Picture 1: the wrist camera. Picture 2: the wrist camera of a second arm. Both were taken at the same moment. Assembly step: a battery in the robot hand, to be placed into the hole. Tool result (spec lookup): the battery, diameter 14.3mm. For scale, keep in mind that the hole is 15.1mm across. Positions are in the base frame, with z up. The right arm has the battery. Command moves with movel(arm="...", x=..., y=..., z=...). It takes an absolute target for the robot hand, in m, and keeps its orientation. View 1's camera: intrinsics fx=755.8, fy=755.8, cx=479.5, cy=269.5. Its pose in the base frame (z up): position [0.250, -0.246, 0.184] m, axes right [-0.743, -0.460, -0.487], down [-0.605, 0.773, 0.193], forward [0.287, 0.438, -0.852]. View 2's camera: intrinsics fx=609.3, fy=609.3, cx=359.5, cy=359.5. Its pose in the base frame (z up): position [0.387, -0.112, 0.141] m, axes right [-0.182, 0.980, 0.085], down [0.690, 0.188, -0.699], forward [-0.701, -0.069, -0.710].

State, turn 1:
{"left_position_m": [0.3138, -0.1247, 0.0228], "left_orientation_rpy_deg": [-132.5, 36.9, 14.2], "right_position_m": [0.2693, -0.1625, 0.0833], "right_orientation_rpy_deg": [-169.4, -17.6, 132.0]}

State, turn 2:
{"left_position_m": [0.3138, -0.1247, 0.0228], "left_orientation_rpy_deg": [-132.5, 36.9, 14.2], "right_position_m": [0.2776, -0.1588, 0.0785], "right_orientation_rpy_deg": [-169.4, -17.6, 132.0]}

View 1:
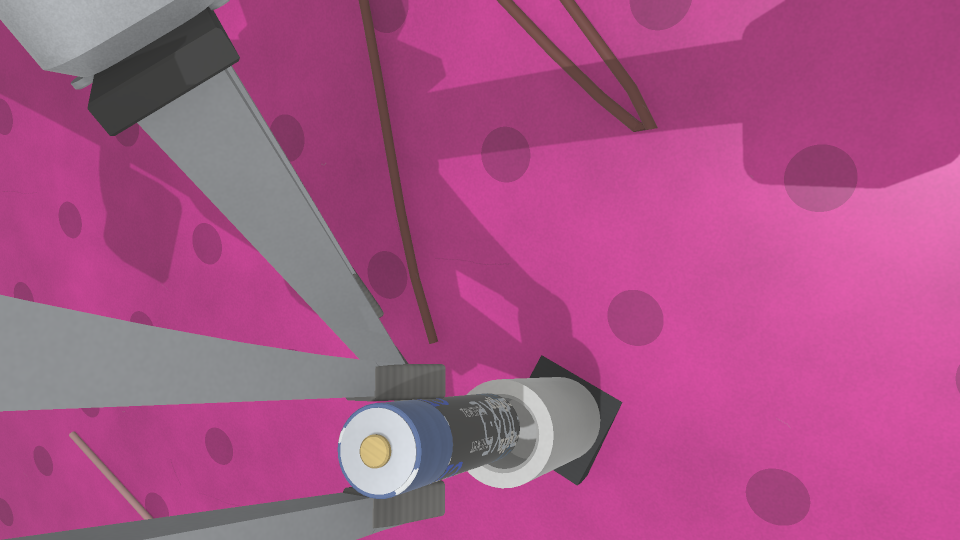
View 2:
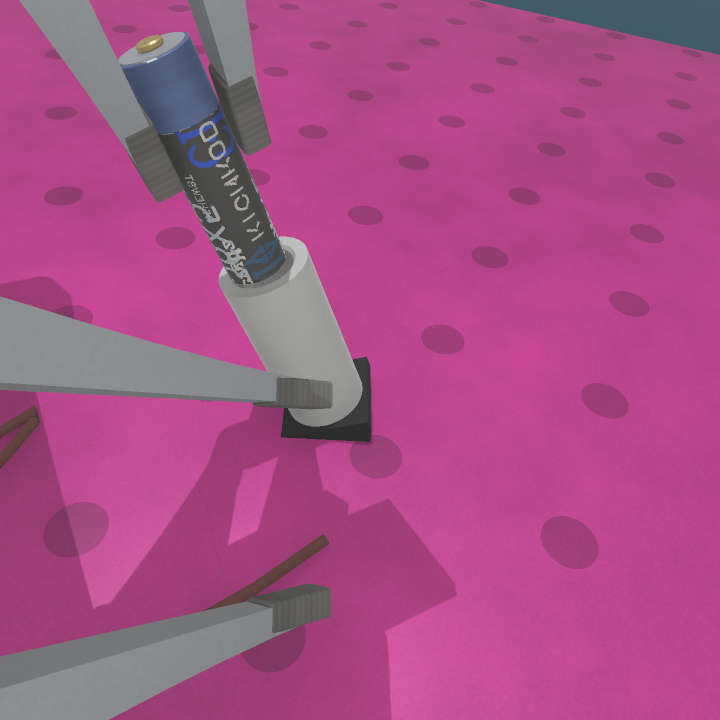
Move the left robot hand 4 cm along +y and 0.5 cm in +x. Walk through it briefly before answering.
Now at [0.3138, -0.1247, 0.0228]
Move by [0.0050, 0.0400, 0.0000]
x: 0.3138 + 0.0050 = 0.3188
y: -0.1247 + 0.0400 = -0.0847
z: 0.0228 + 0.0000 = 0.0228
So: movel(arm="left", x=0.3188, y=-0.0847, z=0.0228)
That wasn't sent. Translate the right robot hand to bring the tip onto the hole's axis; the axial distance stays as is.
movel(arm="right", x=0.2750, y=-0.1592, z=0.0785)
